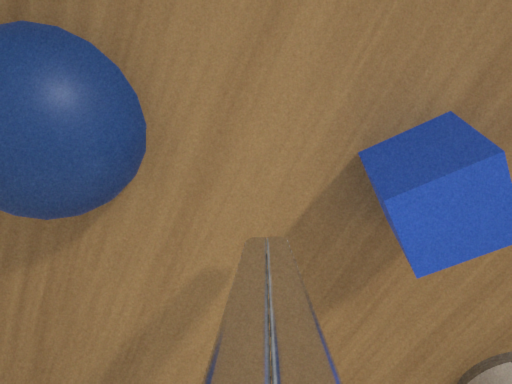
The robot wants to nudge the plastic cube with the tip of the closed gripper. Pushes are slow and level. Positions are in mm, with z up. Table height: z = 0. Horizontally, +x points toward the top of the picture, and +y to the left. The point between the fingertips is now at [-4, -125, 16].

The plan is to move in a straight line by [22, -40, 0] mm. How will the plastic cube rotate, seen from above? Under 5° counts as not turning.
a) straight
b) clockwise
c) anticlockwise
b

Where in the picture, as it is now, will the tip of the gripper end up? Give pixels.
[392, 185]

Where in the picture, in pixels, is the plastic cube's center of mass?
[434, 192]
